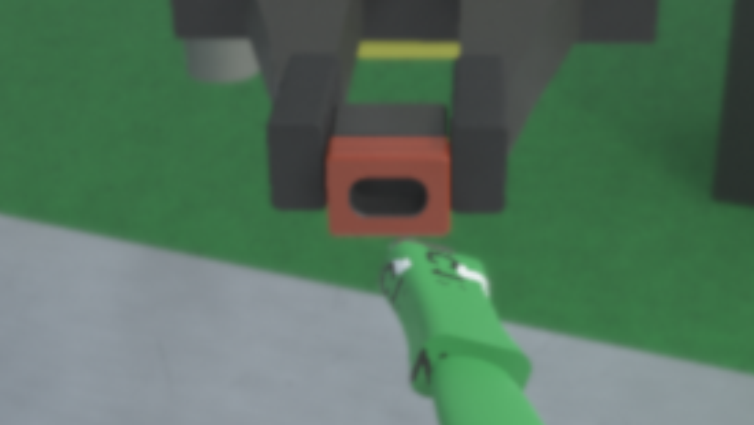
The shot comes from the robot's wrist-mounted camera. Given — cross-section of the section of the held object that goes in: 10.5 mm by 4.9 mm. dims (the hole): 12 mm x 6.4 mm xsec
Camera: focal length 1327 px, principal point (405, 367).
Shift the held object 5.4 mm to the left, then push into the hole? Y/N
No. Swing the held object's tail end 10° to the left and 3° further from the camera, pivoting on its tip. Twist it 21° anticlockwise, as seen from its tail end. Then make that move, and push it straight in.
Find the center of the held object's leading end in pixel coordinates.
(422, 257)
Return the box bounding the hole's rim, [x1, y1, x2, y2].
[350, 179, 426, 215]
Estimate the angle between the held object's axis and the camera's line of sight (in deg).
27
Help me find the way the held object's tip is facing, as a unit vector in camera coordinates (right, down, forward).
[-0.17, -0.50, 0.85]
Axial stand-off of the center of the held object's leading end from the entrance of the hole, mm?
20.2 mm
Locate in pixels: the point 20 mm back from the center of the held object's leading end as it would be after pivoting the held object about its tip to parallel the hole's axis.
(421, 328)
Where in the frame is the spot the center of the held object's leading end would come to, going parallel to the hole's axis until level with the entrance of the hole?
(422, 196)
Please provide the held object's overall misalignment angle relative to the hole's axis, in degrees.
11
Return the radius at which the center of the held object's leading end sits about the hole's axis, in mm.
5.4
